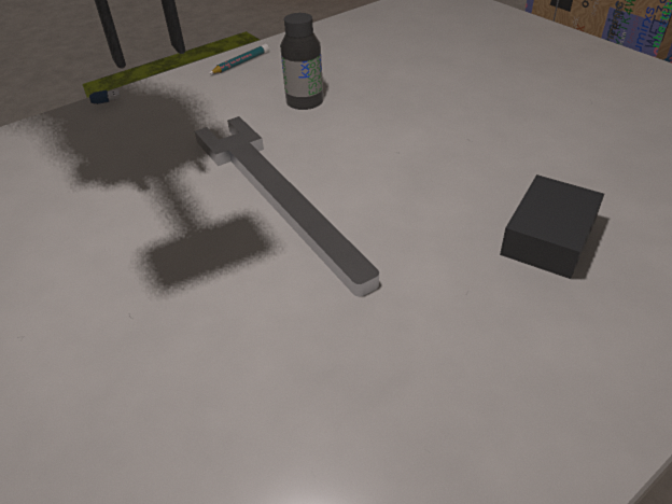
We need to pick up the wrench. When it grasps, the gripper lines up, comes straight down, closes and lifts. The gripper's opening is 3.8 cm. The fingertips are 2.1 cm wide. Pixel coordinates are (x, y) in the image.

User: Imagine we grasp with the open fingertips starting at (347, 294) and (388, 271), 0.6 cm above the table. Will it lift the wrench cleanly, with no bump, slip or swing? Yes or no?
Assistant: No
